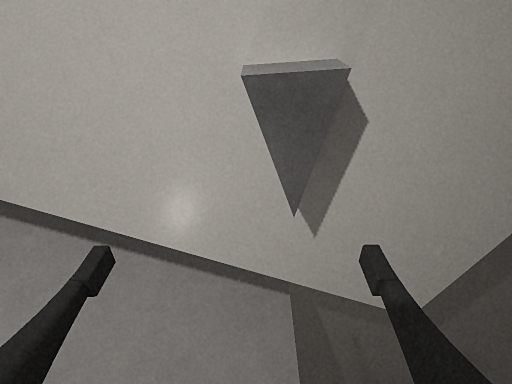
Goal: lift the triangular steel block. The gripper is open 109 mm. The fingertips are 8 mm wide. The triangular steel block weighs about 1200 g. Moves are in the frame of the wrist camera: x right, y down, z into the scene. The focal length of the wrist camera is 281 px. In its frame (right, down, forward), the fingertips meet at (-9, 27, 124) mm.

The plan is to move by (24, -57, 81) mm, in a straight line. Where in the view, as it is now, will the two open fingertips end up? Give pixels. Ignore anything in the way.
(201, 151) and (351, 150)

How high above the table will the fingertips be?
41 mm

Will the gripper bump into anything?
No

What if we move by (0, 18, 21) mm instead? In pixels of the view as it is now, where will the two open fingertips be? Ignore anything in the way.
(134, 279) and (344, 279)

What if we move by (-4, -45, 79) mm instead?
(162, 167) and (313, 166)

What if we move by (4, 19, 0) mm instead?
(121, 297) and (368, 296)

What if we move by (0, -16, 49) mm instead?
(154, 209) and (330, 208)

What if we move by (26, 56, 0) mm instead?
(171, 381) and (418, 381)

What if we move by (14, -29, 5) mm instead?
(148, 189) and (386, 188)

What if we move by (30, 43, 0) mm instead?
(179, 350) and (427, 350)
